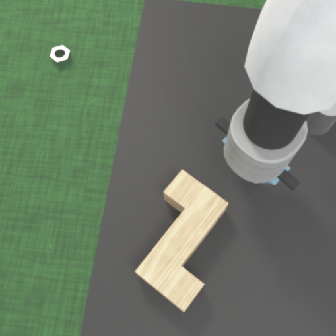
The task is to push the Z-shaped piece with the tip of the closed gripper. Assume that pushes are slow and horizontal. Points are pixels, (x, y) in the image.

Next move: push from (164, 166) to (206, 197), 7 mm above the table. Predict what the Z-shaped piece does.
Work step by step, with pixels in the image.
In the image, it goes mostly right.
The center of mass is at (182, 239).
The push's line passes above the center of mass.
Pushing right, above the center of mass, turns it clockwise.
Answer: It slides, and turns clockwise by about 30° (seen from above).
